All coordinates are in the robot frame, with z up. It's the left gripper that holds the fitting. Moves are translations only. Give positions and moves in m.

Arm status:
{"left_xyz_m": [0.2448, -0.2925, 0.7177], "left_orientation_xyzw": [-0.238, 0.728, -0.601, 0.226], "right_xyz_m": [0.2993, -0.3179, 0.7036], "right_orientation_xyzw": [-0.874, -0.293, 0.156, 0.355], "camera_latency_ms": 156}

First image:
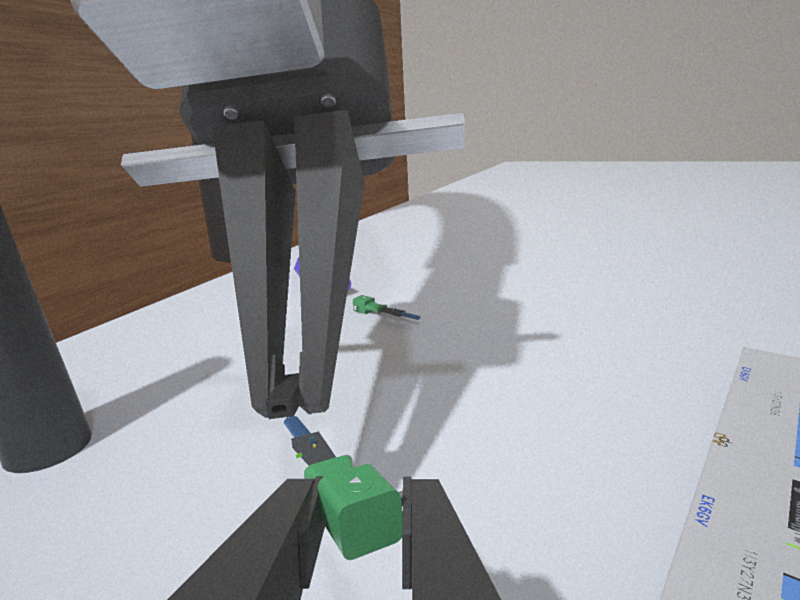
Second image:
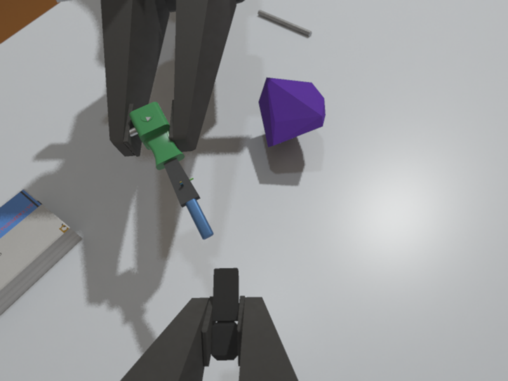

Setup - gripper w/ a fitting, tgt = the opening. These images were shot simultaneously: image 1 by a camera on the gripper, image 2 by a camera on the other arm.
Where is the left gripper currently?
[0.2448, -0.2925, 0.7177]
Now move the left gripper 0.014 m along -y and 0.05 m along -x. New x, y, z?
[0.1948, -0.3065, 0.7177]
